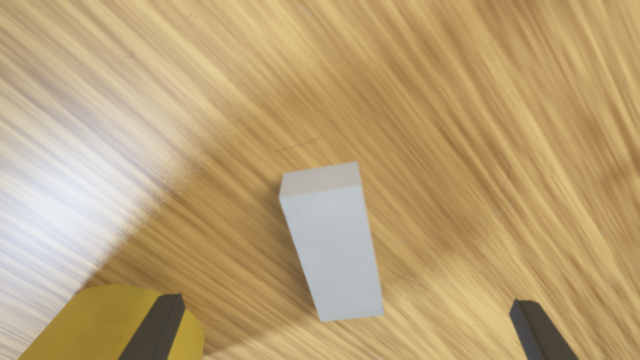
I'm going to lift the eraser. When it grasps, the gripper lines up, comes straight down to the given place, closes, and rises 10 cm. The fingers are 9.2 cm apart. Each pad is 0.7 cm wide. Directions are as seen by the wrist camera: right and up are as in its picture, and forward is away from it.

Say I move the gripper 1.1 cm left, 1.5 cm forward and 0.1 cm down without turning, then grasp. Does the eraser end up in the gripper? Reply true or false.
false

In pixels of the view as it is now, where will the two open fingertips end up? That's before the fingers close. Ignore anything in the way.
(166, 288) and (455, 293)

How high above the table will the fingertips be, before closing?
1.9 cm

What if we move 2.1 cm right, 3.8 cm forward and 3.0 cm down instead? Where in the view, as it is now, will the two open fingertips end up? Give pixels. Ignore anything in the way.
(274, 350) and (521, 355)
